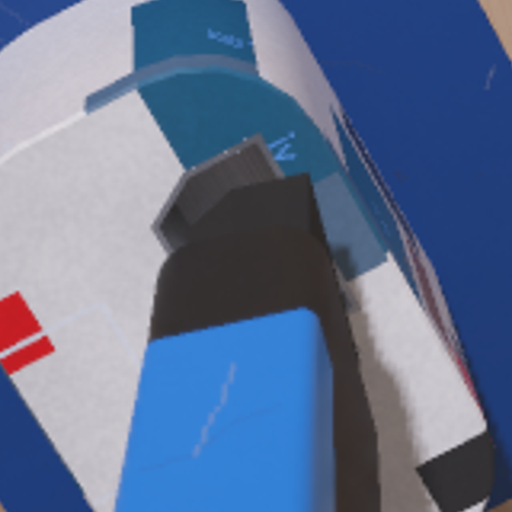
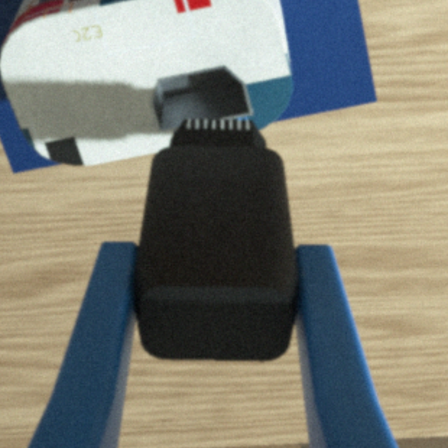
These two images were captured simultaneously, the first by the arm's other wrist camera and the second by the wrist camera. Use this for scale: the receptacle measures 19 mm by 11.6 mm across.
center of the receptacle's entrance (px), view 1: (249, 254)
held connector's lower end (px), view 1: (271, 280)
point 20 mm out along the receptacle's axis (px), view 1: (266, 370)
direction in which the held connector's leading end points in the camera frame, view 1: [0.01, -0.28, 0.96]
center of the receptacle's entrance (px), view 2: (198, 98)
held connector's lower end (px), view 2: (217, 144)
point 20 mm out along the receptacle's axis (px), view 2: (196, 157)
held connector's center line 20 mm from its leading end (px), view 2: (217, 204)
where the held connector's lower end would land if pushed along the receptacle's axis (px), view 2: (217, 106)
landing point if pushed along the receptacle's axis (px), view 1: (260, 211)
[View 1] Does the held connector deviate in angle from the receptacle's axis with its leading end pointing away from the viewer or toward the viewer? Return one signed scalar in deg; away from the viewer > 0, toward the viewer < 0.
-1
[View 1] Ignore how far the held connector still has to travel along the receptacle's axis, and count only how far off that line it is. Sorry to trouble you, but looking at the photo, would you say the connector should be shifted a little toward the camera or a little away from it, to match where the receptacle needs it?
away
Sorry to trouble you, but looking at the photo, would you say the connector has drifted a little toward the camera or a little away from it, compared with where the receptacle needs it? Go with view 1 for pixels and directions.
toward
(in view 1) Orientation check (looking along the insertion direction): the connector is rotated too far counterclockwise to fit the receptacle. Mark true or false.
False
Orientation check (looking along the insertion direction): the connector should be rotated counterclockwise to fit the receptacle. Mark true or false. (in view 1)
True
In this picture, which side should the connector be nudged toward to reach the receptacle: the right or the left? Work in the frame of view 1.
It should be nudged toward the left.
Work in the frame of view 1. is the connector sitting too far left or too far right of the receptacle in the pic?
too far right
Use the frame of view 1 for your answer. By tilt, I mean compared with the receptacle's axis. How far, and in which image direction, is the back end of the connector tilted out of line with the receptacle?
6° to the left
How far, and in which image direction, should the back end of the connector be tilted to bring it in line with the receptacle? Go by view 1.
6° to the right
